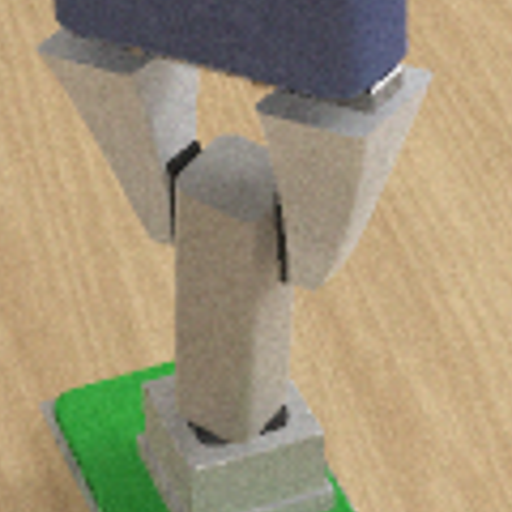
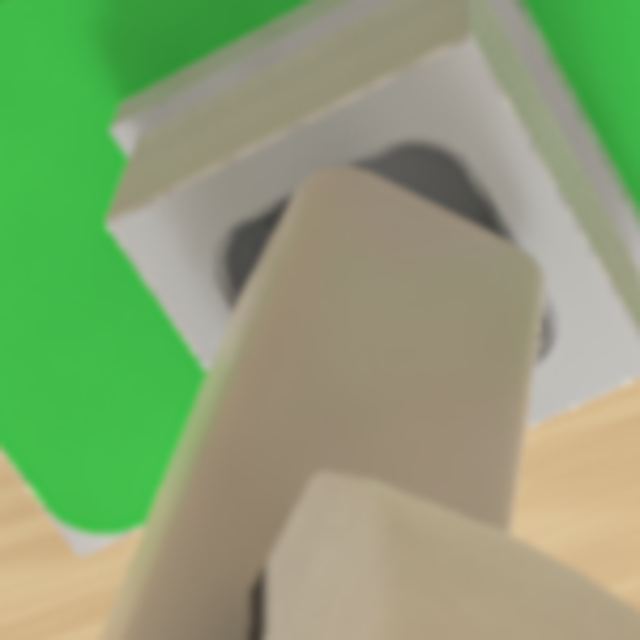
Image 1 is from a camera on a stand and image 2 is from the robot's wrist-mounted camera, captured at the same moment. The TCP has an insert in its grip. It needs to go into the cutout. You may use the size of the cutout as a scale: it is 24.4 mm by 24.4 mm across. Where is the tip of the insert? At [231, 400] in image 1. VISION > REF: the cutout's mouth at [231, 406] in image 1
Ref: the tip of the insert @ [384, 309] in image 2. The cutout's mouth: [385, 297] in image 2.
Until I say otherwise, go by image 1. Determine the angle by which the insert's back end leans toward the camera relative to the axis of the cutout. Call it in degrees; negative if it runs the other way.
8
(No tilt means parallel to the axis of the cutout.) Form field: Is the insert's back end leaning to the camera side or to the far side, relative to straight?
The back end leans 8° to the camera side.
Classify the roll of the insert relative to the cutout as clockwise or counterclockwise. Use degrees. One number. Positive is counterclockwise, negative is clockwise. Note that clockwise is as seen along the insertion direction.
35
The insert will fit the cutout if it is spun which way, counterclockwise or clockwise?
clockwise
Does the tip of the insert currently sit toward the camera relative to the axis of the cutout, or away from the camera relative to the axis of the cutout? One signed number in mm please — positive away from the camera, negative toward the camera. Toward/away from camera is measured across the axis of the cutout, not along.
-0.1
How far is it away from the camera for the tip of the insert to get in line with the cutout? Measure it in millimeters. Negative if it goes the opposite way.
0.1
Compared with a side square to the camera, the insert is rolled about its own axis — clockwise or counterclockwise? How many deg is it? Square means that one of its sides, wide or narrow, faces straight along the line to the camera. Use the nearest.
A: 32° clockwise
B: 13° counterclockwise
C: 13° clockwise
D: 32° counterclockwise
A
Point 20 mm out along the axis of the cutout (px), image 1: [229, 349]
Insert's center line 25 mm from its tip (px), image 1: [233, 337]
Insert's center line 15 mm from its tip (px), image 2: [357, 404]
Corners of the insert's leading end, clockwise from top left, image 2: [319, 147], [566, 269], [444, 458], [214, 347]
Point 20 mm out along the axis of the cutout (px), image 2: [379, 411]
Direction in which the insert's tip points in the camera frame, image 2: [0.17, -0.50, 0.85]
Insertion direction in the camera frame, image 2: [0.05, -0.45, 0.89]
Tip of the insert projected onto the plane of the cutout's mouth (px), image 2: [385, 298]
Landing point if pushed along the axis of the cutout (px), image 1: [231, 406]
